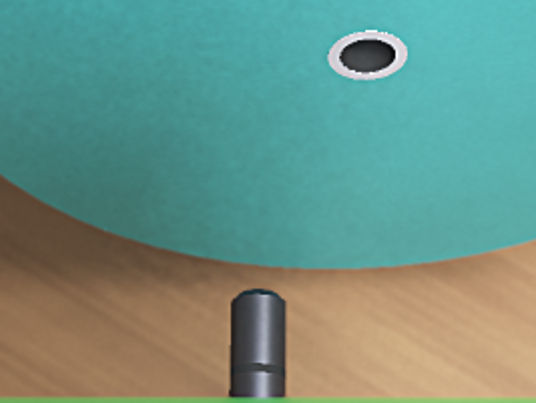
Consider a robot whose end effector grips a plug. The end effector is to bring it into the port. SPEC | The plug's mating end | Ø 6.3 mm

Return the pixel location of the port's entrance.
[367, 56]

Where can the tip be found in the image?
[259, 295]

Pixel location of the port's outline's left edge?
[339, 57]

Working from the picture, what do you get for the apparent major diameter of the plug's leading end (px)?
38 px

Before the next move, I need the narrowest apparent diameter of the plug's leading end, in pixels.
12 px

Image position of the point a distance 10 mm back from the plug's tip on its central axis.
[257, 379]

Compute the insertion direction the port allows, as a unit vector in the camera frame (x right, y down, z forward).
[-0.04, -0.95, 0.32]

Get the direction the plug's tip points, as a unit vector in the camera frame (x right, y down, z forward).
[0.00, -0.97, 0.24]

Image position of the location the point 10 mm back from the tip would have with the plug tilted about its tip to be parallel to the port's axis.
[260, 376]

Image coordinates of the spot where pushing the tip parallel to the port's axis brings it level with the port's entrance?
[255, 93]

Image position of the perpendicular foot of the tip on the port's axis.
[379, 265]

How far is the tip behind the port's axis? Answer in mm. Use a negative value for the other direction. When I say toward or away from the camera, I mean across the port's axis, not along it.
6.9

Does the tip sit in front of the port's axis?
no

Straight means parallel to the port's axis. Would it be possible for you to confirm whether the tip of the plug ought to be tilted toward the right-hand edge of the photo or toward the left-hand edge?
It ought to be tilted toward the left-hand edge.

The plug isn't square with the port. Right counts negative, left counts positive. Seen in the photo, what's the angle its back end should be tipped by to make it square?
-2°

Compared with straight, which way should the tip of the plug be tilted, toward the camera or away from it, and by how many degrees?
Away from the camera, 5°

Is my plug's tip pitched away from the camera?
No.
